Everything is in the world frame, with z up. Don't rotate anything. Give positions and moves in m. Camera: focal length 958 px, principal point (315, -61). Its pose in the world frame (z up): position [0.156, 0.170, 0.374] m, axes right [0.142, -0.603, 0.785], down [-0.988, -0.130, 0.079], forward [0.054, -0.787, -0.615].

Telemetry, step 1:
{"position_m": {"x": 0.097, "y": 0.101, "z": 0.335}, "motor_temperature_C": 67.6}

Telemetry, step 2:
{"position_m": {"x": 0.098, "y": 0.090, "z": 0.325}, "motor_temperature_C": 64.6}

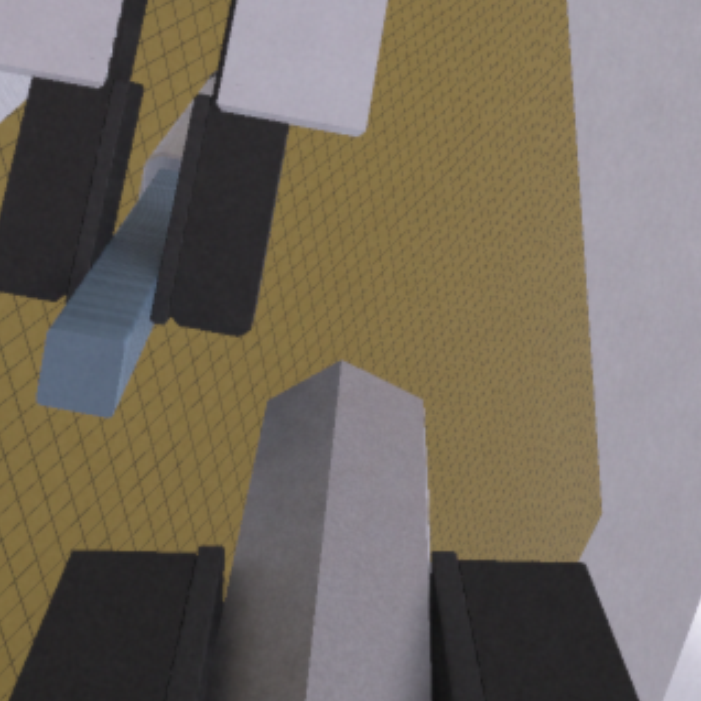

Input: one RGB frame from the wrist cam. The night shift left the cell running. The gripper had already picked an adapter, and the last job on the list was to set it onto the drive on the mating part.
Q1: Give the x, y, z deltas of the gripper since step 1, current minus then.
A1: {"x": 0.001, "y": -0.011, "z": -0.010}

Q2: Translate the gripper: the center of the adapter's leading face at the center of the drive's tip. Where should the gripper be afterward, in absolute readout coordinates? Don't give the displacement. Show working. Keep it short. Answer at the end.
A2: Now at {"x": 0.098, "y": 0.090, "z": 0.325}
Move by {"x": 0.002, "y": 0.018, "z": -0.027}
x: 0.098 + 0.002 = 0.100
y: 0.090 + 0.018 = 0.108
z: 0.325 - 0.027 = 0.298
So: {"x": 0.100, "y": 0.108, "z": 0.298}
